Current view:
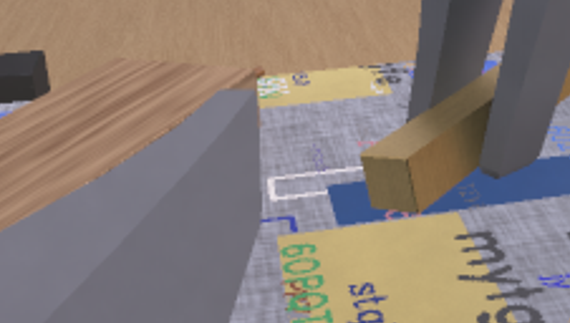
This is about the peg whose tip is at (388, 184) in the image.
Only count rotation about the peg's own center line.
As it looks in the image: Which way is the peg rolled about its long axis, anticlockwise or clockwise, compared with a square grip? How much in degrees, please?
19 degrees anticlockwise
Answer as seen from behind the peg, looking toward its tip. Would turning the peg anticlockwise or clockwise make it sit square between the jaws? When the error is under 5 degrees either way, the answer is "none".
Anticlockwise
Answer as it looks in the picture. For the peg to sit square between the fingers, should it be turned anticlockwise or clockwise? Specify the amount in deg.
19 degrees clockwise
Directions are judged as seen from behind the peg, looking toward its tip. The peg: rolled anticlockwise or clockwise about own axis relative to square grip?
Clockwise
